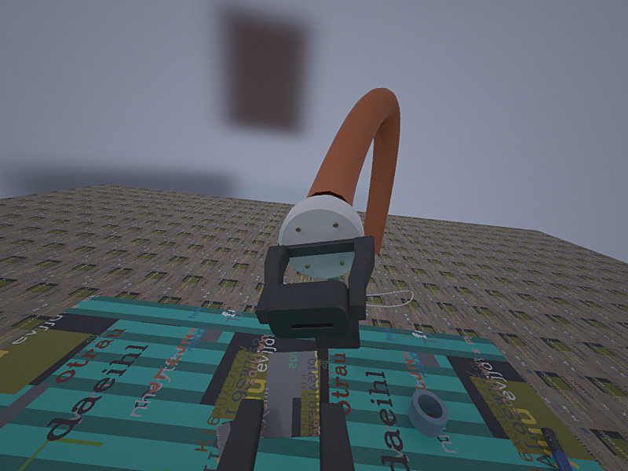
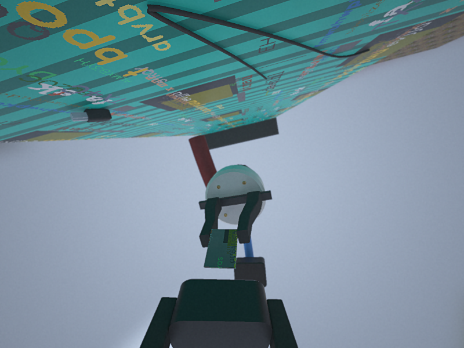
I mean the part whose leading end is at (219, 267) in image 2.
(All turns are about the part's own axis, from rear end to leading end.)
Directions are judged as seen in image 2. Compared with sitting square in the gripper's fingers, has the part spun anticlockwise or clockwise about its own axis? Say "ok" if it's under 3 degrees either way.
clockwise

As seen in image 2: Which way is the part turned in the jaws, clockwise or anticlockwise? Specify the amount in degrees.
clockwise, 7 degrees
